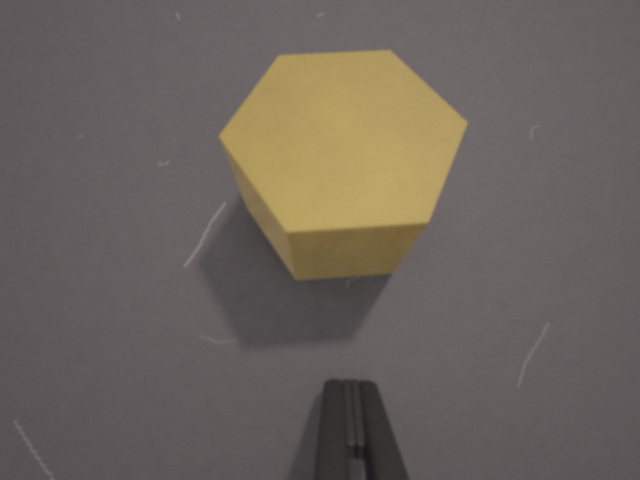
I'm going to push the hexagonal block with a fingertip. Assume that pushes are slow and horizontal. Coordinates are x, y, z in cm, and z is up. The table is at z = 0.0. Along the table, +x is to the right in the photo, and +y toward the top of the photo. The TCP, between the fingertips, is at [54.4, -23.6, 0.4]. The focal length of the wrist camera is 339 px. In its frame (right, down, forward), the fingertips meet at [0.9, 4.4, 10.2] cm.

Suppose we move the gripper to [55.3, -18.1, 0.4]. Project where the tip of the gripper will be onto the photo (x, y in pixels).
[368, 219]

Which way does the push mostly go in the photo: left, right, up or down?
up

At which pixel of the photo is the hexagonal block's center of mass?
[340, 172]

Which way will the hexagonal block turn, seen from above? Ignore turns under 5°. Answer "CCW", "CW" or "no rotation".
CCW
